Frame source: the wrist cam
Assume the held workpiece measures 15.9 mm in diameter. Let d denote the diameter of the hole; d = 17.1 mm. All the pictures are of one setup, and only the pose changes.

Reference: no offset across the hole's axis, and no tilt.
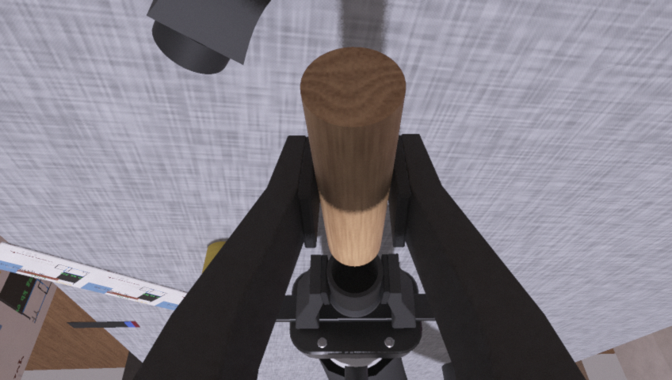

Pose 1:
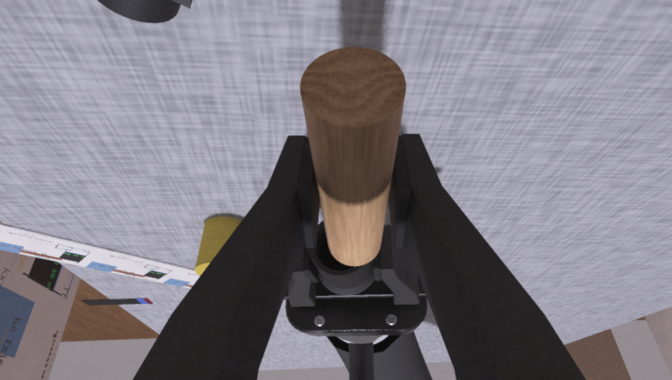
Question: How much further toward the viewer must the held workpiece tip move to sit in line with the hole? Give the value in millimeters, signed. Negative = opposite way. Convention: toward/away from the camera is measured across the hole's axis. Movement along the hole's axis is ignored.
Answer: -3.4
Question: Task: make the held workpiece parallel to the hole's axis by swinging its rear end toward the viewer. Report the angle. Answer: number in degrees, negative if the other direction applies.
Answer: 3
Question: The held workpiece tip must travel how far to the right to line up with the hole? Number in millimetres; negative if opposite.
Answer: -4.7
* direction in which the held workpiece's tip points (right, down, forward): [0.03, 0.48, 0.88]
